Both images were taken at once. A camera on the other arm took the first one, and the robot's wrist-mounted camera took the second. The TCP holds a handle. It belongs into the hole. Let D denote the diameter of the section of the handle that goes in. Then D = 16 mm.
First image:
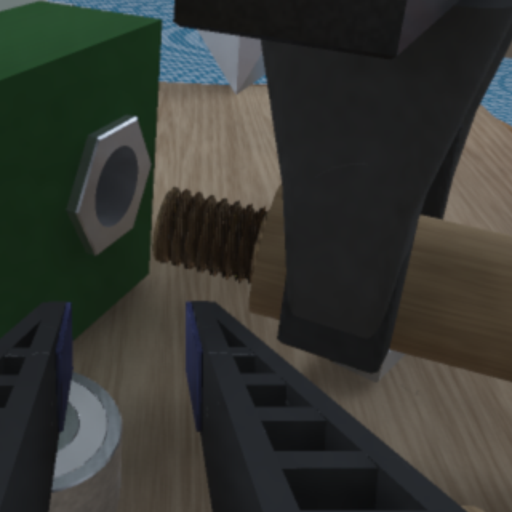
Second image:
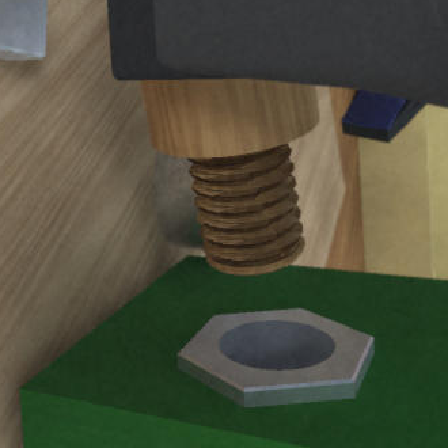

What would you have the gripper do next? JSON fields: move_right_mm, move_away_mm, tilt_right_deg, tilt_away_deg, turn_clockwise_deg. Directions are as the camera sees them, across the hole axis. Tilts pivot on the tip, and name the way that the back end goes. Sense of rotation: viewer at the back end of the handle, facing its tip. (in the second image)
{"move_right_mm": 2.5, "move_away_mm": -4.1, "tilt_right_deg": 6, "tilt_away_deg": 8, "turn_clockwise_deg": 0}

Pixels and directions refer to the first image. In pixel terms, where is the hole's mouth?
(117, 186)

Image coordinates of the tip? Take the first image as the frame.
(164, 223)

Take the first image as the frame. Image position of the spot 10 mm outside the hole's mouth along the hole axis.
(159, 198)

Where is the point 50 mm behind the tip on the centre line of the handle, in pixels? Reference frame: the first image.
(426, 287)

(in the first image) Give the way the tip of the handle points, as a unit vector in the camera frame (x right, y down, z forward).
[-0.93, -0.23, 0.29]

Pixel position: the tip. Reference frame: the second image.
(254, 252)

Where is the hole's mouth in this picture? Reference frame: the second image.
(275, 343)

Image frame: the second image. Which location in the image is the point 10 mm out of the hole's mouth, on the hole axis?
(272, 279)

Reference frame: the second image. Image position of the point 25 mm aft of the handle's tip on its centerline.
(229, 99)

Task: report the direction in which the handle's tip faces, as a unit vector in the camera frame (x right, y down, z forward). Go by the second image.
[0.19, 0.96, 0.21]

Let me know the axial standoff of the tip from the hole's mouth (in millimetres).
12.9 mm

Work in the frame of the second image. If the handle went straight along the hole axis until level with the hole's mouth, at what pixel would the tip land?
(258, 332)

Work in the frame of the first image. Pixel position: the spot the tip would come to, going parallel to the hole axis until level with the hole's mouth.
(109, 207)

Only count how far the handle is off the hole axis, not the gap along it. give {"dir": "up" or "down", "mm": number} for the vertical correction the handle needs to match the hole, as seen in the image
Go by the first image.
{"dir": "up", "mm": 4.7}

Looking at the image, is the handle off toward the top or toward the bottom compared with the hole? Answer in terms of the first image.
It's off toward the bottom of the image.

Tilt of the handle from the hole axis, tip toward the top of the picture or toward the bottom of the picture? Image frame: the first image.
down
